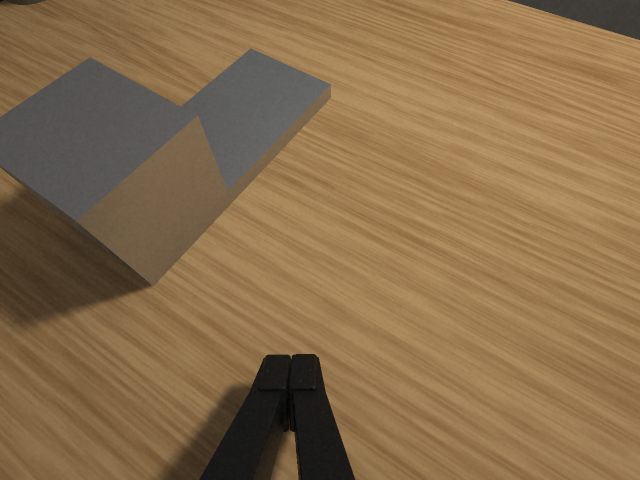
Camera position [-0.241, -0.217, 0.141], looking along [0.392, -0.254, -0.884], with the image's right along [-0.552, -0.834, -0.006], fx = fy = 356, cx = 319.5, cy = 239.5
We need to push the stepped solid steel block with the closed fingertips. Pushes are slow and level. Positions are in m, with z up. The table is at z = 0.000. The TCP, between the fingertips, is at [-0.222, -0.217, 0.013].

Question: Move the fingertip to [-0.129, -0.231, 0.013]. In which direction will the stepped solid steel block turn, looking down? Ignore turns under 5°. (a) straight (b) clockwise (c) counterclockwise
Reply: c
